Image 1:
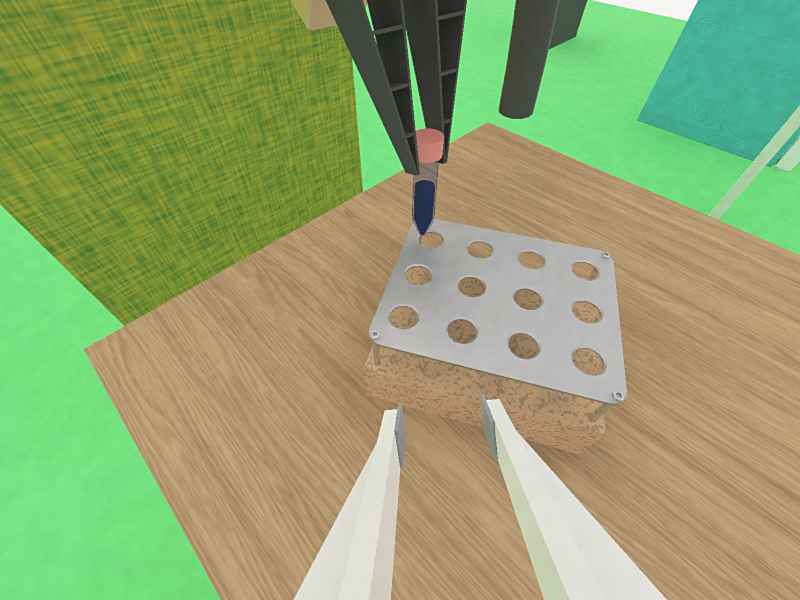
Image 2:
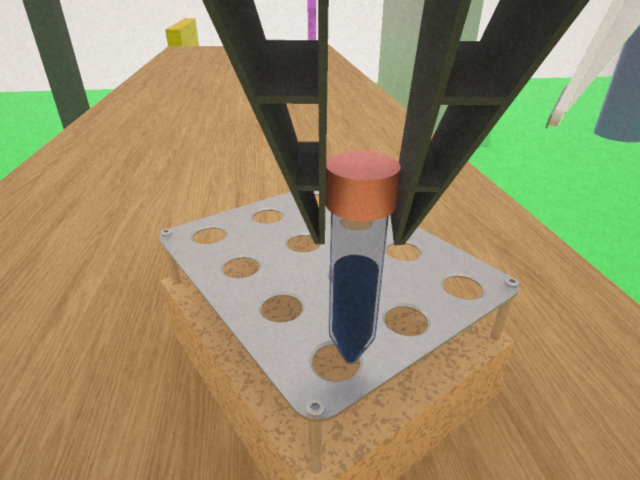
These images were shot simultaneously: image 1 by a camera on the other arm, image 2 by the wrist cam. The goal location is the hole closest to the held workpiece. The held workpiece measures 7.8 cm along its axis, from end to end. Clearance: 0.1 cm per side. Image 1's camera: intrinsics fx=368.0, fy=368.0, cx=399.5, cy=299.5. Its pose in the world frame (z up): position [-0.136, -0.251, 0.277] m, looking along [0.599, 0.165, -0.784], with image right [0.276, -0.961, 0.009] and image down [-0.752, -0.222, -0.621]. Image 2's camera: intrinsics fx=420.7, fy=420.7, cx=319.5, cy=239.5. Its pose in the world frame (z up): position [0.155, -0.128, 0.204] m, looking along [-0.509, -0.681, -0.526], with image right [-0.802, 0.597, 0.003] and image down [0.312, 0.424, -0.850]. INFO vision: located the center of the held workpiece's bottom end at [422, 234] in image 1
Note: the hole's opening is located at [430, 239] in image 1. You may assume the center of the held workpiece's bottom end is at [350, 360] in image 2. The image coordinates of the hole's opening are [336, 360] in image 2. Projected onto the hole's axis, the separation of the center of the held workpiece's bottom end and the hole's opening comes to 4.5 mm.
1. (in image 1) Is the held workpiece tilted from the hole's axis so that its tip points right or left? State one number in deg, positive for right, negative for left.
1

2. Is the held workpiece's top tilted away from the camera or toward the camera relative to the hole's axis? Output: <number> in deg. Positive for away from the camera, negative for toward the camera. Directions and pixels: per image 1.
1

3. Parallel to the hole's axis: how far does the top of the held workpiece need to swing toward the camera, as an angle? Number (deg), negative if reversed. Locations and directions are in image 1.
1
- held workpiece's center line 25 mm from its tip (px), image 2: [353, 310]
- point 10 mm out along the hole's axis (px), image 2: [336, 341]
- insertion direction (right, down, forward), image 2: [0.00, 0.85, 0.53]
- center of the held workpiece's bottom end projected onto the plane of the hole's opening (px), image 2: [349, 368]
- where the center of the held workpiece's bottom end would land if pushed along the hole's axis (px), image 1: [422, 238]
